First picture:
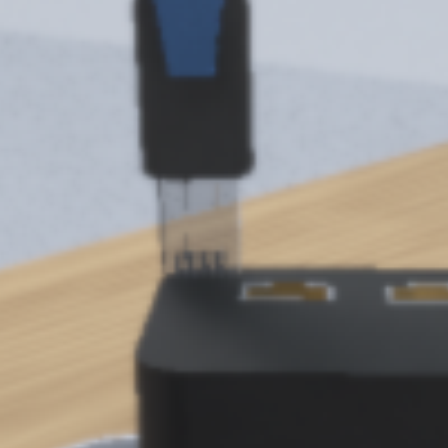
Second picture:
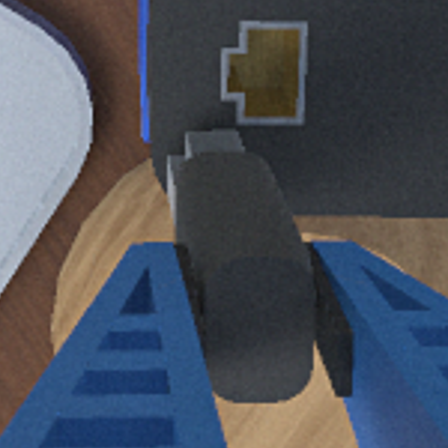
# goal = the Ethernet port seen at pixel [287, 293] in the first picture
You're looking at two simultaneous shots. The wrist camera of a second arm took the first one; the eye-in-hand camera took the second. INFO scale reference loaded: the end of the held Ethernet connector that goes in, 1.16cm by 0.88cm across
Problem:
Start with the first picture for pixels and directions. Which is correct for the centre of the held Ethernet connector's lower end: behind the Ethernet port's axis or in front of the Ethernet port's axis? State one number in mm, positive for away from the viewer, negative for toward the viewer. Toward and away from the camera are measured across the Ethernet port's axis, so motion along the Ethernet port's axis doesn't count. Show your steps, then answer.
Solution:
The first picture: tip at (202,270), Ethernet port at (287,293)
The second picture: tip at (210,173), Ethernet port at (271,73)
Let g be the gap along the axis, d the offset away from the first picture's camera, and s the offset to the right in the first picture
s ≈ -12.5 mm
In the first picture it looks 3.3 mm out along the axis: 0.97 g + 0.26 d + 0.01 s = 3.3
In the second picture it looks -12.6 mm across the axis (right is positive): -0.92 d + 0.4 s = -12.6
Solving: g = 1.3 mm, d = 8.3 mm
=> 8.3
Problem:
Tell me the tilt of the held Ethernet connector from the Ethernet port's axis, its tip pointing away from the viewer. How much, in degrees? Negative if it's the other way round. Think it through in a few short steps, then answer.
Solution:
If it were straight, the held Ethernet connector would be seen about 76° from end-on
It's seen about 74° from end-on
Its tail end leans 76 - 74 = 2° toward the viewer, so its tip points away from the viewer
=> 2
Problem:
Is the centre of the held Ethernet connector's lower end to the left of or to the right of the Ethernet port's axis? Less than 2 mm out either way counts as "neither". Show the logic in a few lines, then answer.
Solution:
Tip at (202,270), Ethernet port at (287,293)
Gap along the axis ≈ 1.3 mm
Pushed straight in, it lands at (202,278)
Its miss has a component of 84.5 px to the left
Scale that way ≈ 6.77 px/mm
Offset = 84.5 / 6.77 = 12.5 mm
=> Left
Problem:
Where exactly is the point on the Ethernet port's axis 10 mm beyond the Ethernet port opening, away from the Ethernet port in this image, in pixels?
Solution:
(286,225)
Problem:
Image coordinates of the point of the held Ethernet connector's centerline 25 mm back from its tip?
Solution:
(195,102)
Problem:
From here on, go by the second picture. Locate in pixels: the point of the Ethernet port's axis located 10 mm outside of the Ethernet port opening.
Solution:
(281,93)
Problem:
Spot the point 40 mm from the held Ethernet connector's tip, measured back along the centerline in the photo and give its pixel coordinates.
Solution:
(252,310)
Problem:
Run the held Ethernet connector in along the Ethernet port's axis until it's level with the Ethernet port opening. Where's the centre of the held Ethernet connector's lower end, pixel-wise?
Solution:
(209,170)
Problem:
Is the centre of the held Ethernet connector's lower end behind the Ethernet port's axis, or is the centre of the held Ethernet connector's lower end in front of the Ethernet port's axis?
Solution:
Behind
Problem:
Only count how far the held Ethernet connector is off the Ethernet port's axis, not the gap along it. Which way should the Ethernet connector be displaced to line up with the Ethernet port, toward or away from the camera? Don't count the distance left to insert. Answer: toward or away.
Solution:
toward
